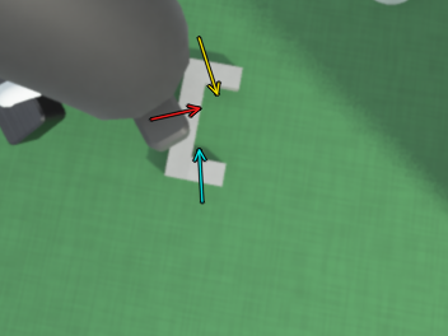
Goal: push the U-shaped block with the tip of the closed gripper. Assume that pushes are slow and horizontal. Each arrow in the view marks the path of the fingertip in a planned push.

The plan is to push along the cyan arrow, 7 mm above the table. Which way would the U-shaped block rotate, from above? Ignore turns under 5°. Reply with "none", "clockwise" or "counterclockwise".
none
